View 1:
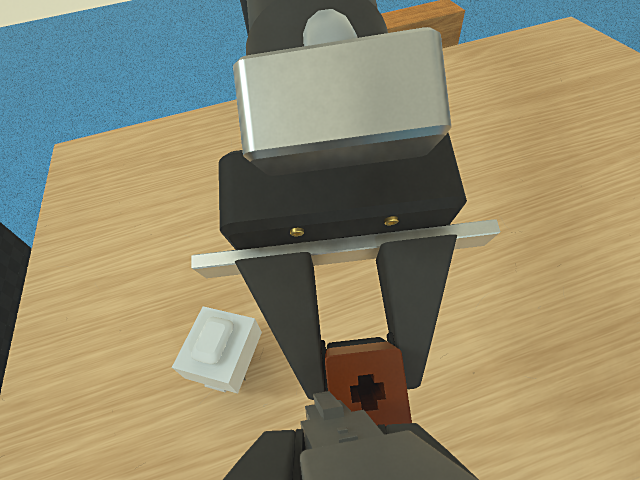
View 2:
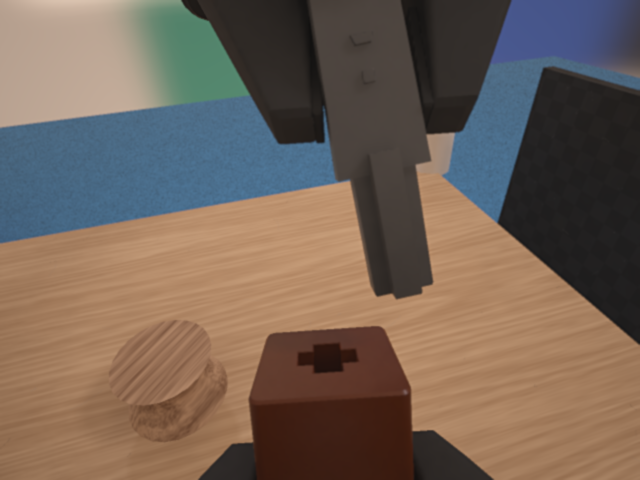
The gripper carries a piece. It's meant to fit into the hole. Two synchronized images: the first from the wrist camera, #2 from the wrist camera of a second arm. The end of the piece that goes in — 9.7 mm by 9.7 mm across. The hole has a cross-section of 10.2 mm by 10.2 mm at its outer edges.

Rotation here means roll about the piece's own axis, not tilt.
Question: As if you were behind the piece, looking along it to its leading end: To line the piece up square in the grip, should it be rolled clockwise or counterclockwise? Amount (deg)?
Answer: 5° clockwise

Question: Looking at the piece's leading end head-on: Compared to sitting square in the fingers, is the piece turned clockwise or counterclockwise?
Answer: clockwise

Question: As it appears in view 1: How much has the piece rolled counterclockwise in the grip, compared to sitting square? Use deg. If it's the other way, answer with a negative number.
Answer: 5
